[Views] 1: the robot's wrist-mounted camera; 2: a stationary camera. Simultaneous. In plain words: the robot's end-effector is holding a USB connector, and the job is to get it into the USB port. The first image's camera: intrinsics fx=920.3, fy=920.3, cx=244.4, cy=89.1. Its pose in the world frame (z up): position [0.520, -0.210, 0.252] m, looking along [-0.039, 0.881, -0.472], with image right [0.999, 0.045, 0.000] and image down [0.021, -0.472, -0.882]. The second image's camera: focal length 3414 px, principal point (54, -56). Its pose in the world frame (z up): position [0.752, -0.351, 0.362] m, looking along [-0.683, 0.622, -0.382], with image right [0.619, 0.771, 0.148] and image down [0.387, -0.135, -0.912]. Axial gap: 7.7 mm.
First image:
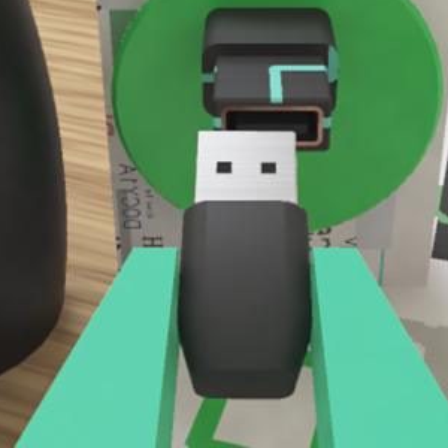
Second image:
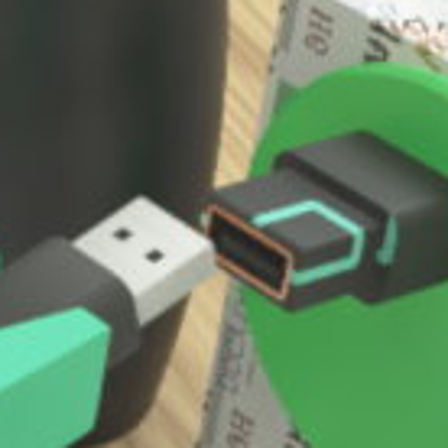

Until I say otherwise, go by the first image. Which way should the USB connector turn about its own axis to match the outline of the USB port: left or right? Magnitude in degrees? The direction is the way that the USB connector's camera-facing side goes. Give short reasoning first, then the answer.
Across its leading end, its midline runs from (198, 140) to (294, 141)
Matched to the USB port, that would run from (198, 140) to (294, 141)
So it's rolled about 0°
Answer: 0 degrees
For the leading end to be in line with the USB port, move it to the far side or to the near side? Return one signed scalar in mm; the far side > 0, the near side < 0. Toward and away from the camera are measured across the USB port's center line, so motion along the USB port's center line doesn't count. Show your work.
The first image: leading end at (246, 141), USB port at (272, 126)
The second image: leading end at (179, 233), USB port at (246, 251)
Let g be the gap along the axis, d the offset away from the first image's camera, and s the offset to the right in the first image
s ≈ -3.3 mm
In the first image it looks 1.7 mm out along the axis: 0.51 g + 0.86 d + 0.02 s = 1.7
In the second image it looks 6.5 mm out along the axis: 0.74 g + 0.4 d - 0.55 s = 6.5
Solving: g = 7.7 mm, d = -2.5 mm
Answer: 2.5
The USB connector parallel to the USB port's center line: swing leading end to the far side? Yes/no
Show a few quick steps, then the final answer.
Leading end at (246, 141)
30 mm back along its center line: (244, 370)
If it were straight, that would be at (247, 303)
The difference has a component of 81.7 px to the far side
At about 7.53 px/mm, that's 81.7 / 7.53 = 10.8 mm
Its rear end leans asin(10.8 / 30) = 21° that way, so its leading end points to the near side
Answer: Yes
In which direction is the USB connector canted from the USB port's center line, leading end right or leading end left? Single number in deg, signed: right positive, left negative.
1
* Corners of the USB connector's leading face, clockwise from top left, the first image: (198, 129), (295, 130), (293, 152), (199, 151)
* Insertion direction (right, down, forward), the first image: [0.00, -0.47, 0.88]
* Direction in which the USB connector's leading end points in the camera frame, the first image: [0.01, -0.76, 0.65]
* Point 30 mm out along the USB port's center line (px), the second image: (45, 312)
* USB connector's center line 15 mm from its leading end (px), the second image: (77, 304)
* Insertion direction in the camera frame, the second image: [0.74, -0.15, 0.65]
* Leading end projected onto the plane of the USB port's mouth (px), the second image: (229, 219)
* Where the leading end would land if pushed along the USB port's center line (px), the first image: (246, 110)
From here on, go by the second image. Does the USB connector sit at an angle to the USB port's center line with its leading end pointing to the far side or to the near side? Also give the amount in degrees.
Near side, 14 degrees
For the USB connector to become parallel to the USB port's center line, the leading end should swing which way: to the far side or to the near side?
Far side
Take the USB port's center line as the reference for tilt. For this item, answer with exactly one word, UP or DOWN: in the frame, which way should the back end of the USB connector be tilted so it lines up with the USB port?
UP
